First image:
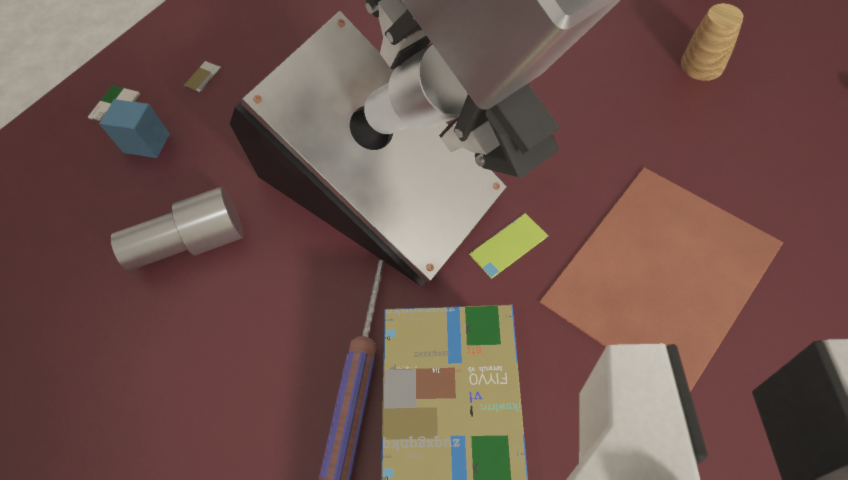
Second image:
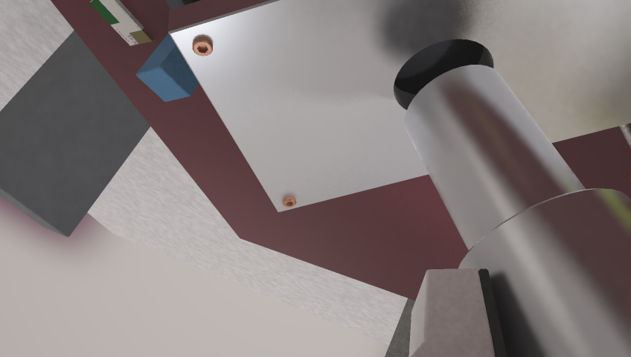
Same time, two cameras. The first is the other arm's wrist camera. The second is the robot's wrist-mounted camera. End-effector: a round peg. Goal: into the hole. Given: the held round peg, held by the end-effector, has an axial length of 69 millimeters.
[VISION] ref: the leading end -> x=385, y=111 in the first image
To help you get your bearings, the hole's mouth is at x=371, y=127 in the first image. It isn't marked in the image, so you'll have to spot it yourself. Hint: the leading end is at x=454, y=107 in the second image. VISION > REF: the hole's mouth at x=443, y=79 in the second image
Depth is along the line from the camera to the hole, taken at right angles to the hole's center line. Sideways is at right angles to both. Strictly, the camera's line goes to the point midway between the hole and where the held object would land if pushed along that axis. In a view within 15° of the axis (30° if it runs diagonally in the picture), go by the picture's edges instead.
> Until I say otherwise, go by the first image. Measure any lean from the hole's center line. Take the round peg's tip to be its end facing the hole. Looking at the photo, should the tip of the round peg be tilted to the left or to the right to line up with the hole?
To the right.

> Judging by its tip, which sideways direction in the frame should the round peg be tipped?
Right

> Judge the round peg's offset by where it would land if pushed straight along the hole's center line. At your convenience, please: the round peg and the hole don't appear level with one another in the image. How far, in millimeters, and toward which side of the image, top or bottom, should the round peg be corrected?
Toward the bottom, 5 mm

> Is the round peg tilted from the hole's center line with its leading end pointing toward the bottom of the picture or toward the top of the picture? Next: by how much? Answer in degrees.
5° up

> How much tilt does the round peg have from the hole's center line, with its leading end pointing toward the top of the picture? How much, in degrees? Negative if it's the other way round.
+5
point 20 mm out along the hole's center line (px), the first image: x=383, y=116
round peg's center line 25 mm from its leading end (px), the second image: x=505, y=189
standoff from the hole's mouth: 14 mm
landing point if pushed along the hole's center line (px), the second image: x=437, y=65
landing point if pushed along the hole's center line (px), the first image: x=376, y=119
